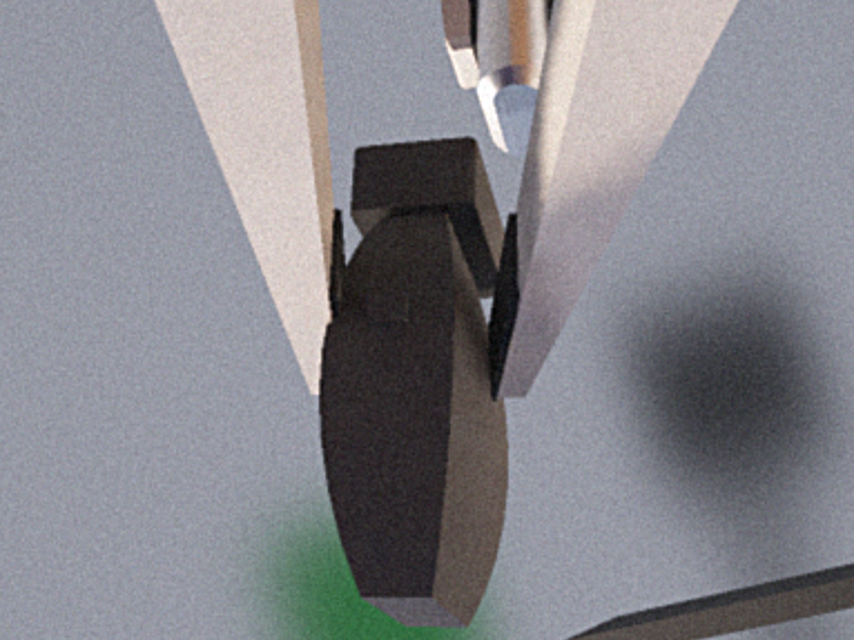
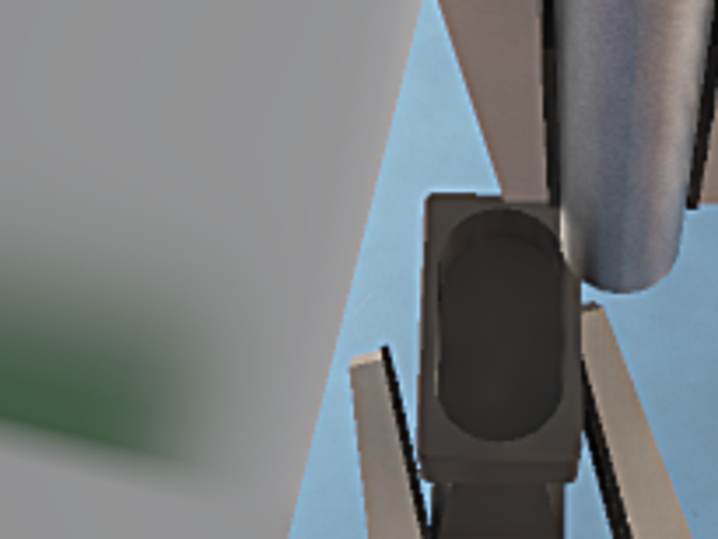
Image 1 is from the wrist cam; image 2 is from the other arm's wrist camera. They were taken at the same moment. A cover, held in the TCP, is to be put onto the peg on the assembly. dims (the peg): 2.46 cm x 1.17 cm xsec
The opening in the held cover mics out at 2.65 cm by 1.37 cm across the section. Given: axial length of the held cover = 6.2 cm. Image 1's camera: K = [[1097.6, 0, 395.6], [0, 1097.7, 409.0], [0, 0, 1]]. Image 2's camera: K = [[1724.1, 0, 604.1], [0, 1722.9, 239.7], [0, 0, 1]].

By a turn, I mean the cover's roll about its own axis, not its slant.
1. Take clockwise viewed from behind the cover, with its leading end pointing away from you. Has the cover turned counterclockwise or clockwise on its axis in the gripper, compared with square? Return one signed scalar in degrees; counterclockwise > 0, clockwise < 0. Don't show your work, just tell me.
14
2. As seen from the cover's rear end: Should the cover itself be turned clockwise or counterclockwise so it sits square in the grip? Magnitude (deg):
Clockwise, 14 degrees
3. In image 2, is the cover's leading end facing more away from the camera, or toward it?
Toward
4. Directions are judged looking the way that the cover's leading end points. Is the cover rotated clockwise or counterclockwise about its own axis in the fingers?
Counterclockwise
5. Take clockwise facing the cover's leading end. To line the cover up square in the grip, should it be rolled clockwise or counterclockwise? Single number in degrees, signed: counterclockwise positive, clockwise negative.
14
